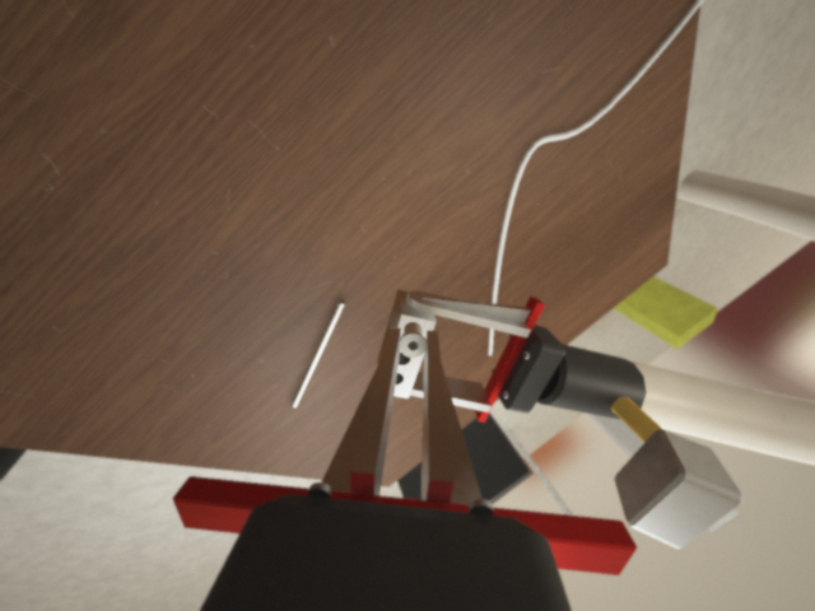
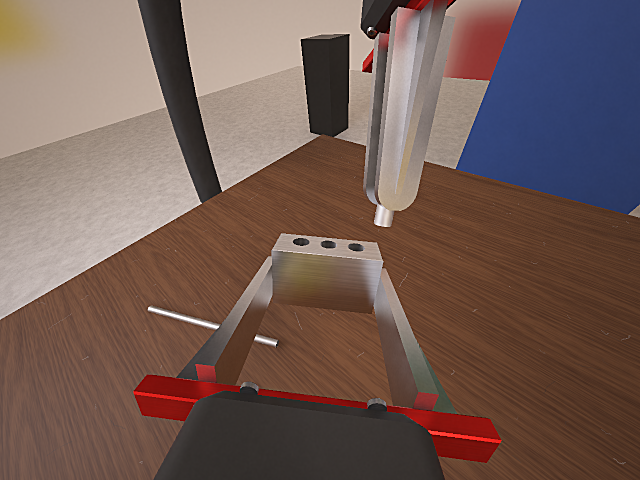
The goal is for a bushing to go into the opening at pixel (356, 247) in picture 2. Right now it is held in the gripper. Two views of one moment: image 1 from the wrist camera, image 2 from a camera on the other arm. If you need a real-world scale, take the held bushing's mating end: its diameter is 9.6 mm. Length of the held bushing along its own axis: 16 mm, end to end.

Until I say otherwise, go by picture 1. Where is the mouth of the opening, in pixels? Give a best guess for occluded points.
[410, 337]
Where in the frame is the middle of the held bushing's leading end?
[412, 330]
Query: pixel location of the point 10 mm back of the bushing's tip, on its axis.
[412, 339]
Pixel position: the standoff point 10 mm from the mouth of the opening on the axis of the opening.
[411, 347]
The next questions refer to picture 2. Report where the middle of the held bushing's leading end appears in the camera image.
[382, 224]
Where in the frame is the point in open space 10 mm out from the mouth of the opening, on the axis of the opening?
[358, 231]
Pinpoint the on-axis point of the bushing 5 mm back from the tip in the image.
[384, 215]
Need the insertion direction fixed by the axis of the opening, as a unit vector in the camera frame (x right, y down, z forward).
[-0.07, 0.90, 0.43]
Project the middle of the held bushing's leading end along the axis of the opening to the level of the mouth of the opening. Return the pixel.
[377, 246]
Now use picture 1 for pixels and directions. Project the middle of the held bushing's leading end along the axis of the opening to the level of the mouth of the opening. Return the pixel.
[410, 317]
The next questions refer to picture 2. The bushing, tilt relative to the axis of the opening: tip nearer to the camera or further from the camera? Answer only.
nearer
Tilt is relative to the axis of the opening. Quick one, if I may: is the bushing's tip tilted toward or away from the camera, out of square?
Toward
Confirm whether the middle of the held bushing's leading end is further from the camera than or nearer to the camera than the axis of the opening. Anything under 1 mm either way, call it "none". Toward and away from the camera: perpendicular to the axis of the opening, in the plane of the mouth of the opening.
further
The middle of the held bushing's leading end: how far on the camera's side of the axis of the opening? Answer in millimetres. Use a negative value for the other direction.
-5.9
